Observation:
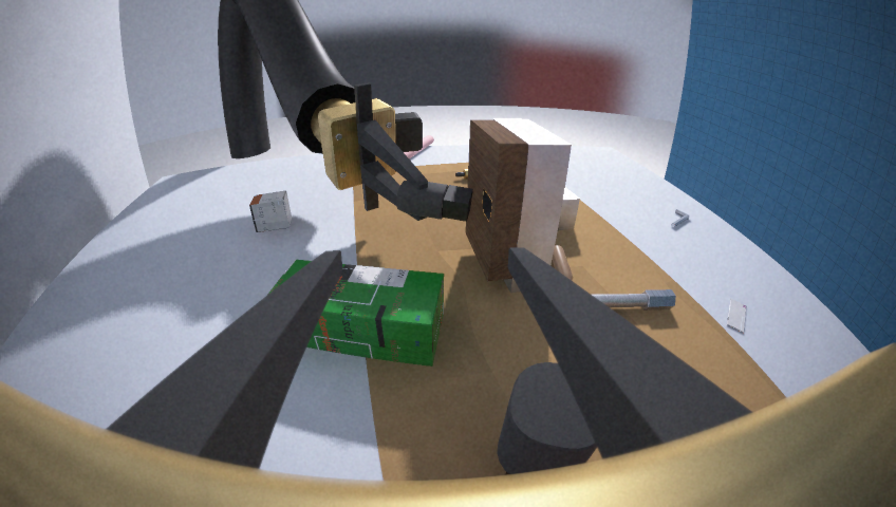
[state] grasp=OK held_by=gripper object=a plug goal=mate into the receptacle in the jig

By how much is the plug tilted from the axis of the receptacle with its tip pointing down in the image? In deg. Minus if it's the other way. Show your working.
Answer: Tip at (469, 206)
30 mm back along its center line: (423, 198)
If it were straight, that would be at (421, 209)
The difference has a component of 11.1 px up in the image
At about 1.61 px/mm, that's 11.1 / 1.61 = 6.9 mm
Its back end leans asin(6.9 / 30) = 13° that way, so its tip points down in the image
=> +13
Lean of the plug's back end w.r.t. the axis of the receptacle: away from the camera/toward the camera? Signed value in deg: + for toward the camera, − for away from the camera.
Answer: -17
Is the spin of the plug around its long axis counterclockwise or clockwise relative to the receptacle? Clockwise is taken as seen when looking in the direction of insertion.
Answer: clockwise
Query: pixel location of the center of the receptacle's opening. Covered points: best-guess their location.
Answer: (486, 205)
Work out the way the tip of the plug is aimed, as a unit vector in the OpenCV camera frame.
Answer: [0.98, 0.18, -0.11]
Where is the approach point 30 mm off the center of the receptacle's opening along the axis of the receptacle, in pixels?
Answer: (439, 208)
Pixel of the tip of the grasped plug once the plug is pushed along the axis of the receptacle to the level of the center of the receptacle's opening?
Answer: (487, 205)
